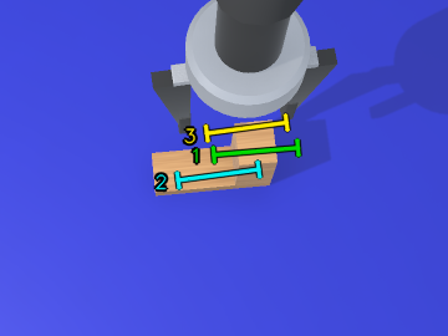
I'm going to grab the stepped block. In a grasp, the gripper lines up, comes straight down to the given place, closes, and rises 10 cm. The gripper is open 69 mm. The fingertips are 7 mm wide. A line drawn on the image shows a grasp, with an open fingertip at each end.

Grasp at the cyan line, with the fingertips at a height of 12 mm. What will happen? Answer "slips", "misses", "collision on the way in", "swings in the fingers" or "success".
collision on the way in
